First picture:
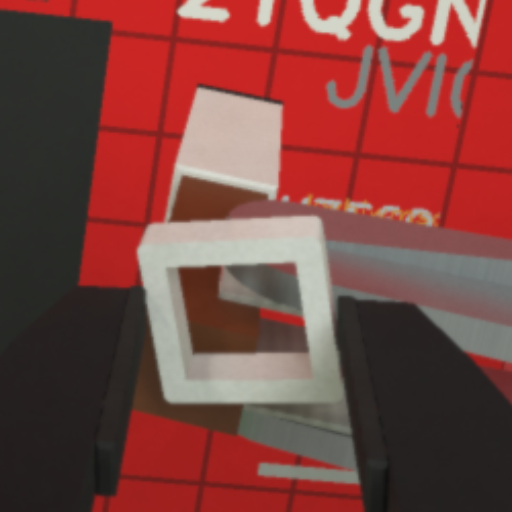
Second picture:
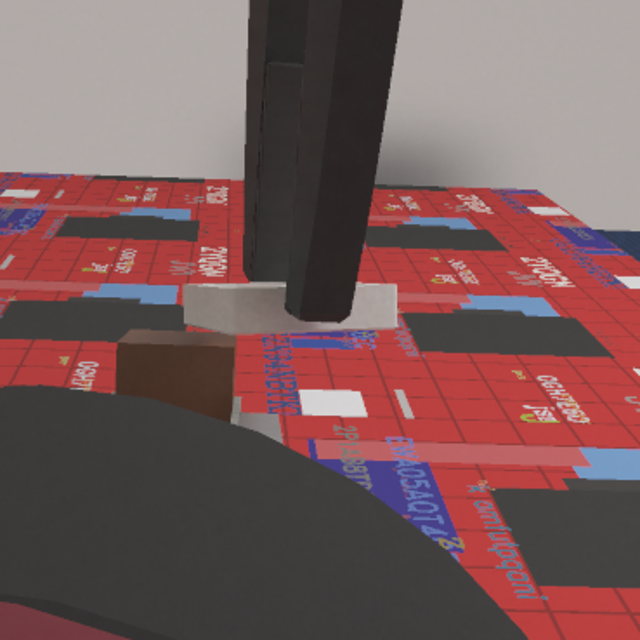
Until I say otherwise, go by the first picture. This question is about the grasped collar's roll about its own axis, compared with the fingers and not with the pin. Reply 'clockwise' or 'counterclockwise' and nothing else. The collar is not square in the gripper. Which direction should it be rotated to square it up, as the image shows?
clockwise
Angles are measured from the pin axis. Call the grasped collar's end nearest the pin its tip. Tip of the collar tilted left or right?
Right
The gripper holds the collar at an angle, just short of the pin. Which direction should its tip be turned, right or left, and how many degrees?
Left, 3 degrees
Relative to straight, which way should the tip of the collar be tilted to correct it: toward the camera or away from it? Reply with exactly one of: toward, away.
away
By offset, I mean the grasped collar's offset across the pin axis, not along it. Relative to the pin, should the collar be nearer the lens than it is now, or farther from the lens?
Farther
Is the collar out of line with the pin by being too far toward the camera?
Yes
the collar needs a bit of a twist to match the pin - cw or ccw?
cw
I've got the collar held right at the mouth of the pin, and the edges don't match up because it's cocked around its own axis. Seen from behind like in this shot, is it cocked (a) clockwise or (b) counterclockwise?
b
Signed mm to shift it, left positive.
5.5 mm
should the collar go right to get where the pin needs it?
no
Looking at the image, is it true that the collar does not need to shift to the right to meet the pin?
Yes
